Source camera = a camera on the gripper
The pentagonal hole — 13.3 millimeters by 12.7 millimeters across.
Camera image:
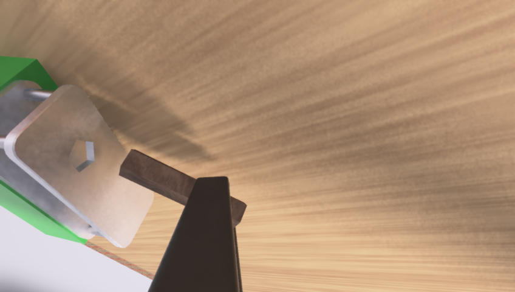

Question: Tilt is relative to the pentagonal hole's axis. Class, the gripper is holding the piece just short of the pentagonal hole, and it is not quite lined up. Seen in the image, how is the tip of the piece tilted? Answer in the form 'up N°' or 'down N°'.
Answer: up 17°
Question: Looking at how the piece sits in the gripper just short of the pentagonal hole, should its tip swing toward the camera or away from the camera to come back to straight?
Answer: Its tip should swing 26° away from the camera.
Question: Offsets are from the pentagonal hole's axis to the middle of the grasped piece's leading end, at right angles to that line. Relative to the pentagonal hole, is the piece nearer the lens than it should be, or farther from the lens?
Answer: Farther
